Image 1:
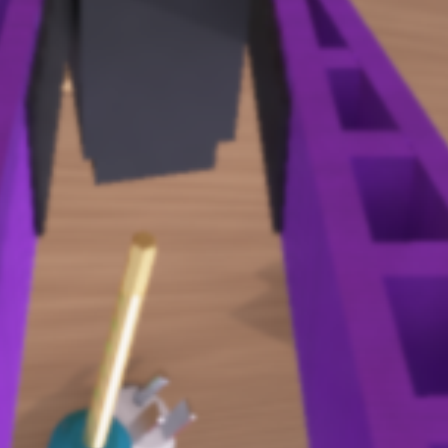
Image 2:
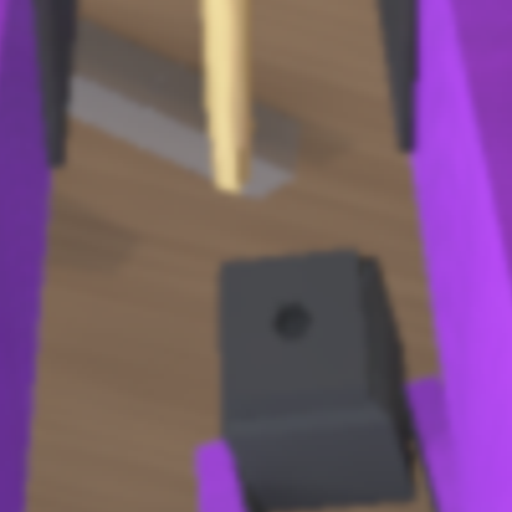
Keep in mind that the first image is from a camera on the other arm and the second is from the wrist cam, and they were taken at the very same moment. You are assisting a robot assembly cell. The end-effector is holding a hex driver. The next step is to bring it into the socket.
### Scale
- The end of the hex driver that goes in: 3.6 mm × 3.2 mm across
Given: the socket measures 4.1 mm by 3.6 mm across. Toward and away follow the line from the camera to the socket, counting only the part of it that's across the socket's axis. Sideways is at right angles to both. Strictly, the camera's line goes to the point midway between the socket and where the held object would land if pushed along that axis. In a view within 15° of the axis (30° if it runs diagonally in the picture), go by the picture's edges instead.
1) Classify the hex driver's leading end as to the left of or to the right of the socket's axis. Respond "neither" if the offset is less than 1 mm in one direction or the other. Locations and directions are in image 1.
neither
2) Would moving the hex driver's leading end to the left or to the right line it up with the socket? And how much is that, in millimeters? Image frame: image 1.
0.5 mm left
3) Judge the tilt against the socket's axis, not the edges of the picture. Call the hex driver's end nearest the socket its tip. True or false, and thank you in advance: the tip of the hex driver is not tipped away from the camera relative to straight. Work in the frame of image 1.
False
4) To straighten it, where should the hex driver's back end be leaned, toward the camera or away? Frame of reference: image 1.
It should be leaned away from the camera.
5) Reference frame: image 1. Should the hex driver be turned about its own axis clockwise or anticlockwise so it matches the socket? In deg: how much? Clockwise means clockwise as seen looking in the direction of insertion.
Can't tell exactly from this view: somewhere between 1° anticlockwise and 31° anticlockwise. A closer look or another angle would help.
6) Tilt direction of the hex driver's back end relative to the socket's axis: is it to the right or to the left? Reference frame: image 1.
Left
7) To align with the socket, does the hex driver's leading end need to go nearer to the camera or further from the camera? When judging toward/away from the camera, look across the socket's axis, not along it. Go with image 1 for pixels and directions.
Nearer
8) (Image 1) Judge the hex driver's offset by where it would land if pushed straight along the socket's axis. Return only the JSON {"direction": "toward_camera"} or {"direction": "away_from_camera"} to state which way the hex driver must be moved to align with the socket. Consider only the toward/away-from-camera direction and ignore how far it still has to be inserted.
{"direction": "toward_camera"}
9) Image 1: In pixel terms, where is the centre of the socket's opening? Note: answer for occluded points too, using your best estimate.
(145, 132)
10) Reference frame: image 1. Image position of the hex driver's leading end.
(144, 240)
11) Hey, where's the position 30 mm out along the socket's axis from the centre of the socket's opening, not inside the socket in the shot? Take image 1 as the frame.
(140, 275)
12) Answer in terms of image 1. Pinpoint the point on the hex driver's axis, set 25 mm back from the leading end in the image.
(117, 348)
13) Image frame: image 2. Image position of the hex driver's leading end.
(232, 173)
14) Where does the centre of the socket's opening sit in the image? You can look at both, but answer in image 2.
(292, 321)
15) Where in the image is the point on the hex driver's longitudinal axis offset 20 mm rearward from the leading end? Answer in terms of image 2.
(229, 81)
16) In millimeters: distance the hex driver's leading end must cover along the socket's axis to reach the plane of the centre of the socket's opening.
27.2 mm
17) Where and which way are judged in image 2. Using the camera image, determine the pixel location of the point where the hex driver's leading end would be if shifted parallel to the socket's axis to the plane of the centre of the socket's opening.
(278, 286)
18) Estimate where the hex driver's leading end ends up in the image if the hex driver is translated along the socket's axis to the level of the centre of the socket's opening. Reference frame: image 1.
(150, 108)
